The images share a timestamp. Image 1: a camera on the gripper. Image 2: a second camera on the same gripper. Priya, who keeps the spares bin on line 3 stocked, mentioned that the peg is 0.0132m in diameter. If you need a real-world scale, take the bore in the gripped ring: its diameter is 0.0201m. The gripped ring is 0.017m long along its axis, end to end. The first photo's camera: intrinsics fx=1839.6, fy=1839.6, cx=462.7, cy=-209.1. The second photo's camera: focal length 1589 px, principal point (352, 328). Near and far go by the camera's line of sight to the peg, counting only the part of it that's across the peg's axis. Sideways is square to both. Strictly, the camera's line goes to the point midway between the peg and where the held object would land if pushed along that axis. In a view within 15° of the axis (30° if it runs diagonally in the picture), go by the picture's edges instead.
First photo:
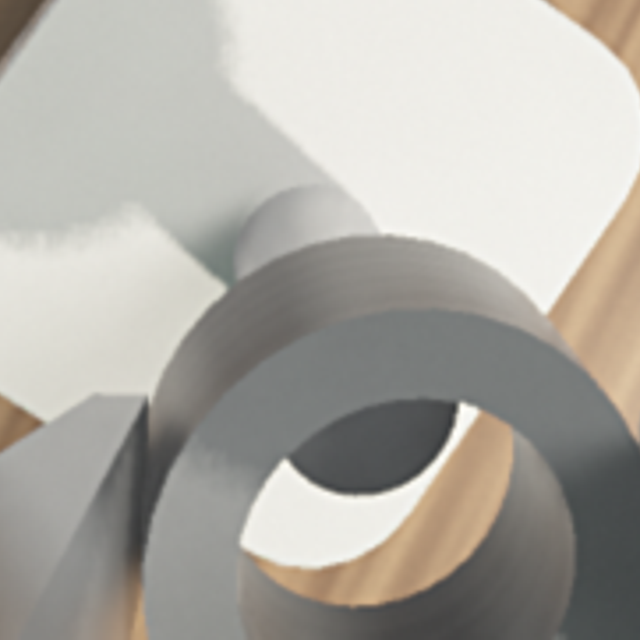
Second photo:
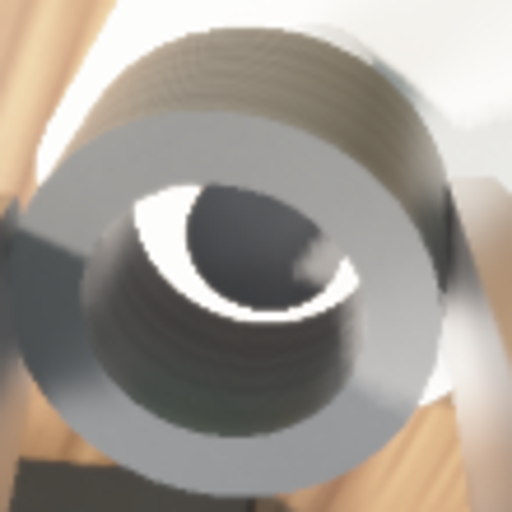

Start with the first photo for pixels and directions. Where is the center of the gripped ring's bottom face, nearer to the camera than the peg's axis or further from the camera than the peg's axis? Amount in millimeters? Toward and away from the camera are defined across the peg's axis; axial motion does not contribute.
Further, 3 mm
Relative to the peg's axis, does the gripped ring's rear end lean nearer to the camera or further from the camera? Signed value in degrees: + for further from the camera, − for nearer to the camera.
0
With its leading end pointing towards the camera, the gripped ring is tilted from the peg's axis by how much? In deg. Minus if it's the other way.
0
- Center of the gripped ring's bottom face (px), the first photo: (367, 458)
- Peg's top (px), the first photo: (366, 402)
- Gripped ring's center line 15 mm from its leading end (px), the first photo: (402, 551)
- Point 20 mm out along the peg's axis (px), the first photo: (414, 522)
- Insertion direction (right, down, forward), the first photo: [-0.19, -0.02, 0.98]
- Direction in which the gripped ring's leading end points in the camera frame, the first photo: [-0.19, -0.02, 0.98]
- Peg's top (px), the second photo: (264, 241)
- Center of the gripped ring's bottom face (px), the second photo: (258, 210)
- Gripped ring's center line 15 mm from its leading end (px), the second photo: (227, 300)
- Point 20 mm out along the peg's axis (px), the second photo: (222, 366)
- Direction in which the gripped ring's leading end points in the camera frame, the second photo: [0.10, -0.49, 0.87]
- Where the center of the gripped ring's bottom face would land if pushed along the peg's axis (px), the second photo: (261, 203)
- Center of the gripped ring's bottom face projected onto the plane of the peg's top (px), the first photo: (365, 450)
